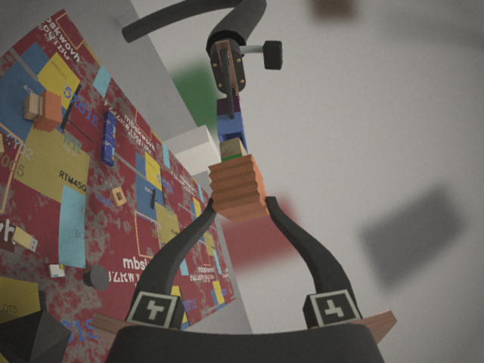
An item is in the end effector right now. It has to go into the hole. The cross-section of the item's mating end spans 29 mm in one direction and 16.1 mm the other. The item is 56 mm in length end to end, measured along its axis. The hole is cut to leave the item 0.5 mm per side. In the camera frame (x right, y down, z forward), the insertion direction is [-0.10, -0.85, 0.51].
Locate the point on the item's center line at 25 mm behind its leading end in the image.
[238, 175]
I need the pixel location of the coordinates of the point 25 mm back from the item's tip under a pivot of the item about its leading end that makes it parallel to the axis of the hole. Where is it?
[236, 173]
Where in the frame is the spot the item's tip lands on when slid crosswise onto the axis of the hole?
[234, 154]
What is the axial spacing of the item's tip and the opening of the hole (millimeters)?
10.8
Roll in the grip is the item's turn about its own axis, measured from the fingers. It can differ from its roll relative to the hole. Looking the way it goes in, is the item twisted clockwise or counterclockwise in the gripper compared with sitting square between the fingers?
It's twisted counterclockwise in the gripper.
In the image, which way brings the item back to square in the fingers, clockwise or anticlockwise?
clockwise
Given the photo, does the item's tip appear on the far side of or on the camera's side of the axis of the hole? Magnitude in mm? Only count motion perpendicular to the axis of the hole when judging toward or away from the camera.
8.4 mm to the camera's side
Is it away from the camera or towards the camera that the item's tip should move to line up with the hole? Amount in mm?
8.4 mm away
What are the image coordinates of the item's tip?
[234, 148]
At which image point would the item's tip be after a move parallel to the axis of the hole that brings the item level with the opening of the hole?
[233, 139]
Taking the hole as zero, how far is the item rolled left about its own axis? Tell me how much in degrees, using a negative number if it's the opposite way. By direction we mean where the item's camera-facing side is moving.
8
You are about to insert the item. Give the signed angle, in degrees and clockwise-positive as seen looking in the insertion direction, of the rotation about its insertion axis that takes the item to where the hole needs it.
+8°
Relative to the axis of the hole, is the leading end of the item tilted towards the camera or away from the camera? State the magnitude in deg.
7° towards
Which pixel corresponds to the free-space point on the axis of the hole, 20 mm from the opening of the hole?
[235, 163]
